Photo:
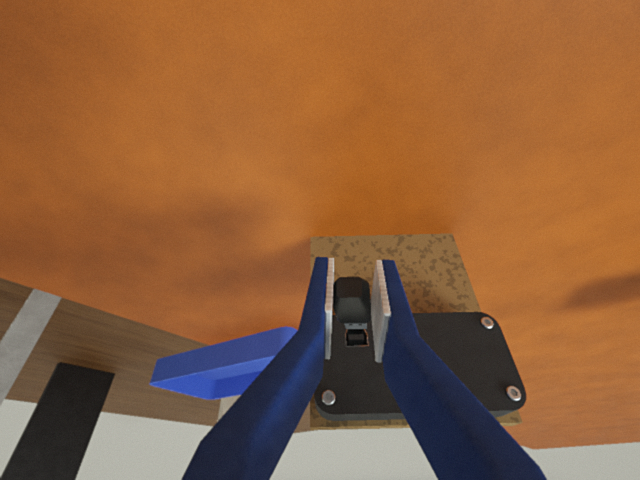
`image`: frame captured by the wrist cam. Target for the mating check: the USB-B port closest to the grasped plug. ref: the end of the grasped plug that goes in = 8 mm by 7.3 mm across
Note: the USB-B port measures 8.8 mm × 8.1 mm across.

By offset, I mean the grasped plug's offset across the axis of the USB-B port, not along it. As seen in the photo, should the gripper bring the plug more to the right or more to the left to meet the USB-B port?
It should bring it more to the right.
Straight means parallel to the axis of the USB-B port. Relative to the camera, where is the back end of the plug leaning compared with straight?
Toward the camera
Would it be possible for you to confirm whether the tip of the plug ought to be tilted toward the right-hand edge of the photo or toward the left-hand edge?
It ought to be tilted toward the left-hand edge.
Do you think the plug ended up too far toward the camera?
No
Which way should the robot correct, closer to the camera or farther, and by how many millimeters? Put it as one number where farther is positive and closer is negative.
-1.0 mm
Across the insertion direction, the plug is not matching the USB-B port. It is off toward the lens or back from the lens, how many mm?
Back from the lens, 1.0 mm.
